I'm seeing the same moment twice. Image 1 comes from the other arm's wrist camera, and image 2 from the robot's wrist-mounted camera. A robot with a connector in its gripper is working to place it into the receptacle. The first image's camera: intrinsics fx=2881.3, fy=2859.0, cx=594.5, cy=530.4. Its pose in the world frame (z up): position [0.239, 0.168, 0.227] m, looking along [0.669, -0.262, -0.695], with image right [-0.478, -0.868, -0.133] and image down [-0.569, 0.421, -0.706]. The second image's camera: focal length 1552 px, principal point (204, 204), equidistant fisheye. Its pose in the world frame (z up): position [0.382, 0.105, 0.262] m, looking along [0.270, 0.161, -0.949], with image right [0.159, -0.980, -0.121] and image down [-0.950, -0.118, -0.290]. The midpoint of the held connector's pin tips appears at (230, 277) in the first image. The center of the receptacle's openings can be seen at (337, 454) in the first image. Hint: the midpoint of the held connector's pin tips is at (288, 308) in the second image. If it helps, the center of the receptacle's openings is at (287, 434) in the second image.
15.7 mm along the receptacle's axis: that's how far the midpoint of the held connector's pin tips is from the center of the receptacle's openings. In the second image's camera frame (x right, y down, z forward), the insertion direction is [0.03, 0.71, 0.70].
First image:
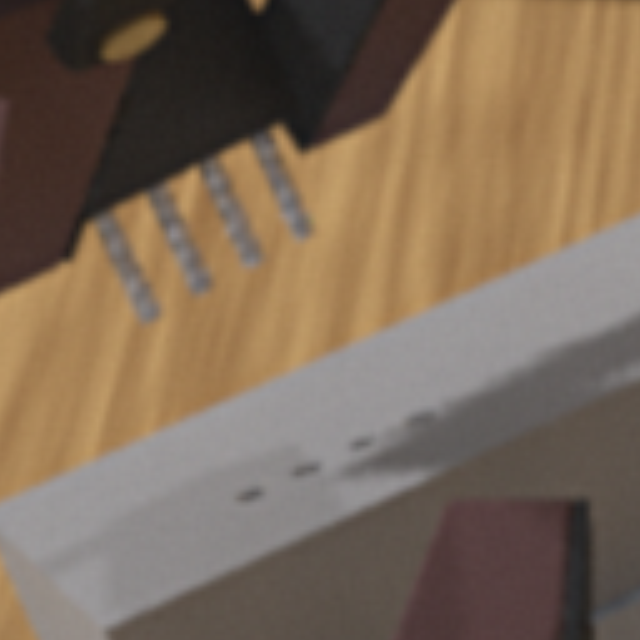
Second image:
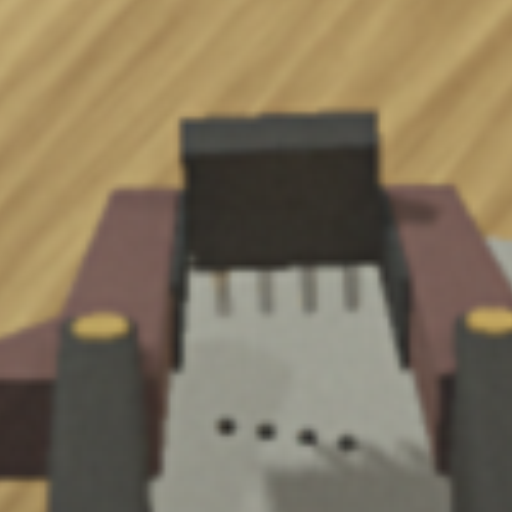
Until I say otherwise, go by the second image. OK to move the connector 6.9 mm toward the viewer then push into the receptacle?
Not yet. Tilt the connector's tail end 2.3° to the right, pivoting on its leading end. Twist it 10.9° clockwise, as seen from its tail end. Then make that move, and slide it straight in.
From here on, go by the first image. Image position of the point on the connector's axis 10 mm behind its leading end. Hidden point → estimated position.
(177, 165)
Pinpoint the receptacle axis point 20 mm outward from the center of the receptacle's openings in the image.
(243, 228)
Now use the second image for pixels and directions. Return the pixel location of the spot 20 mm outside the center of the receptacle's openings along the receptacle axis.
(289, 328)
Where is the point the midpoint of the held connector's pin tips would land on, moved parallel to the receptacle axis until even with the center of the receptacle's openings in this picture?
(286, 391)
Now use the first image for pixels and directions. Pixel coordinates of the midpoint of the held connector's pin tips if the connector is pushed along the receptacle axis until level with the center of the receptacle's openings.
(302, 449)
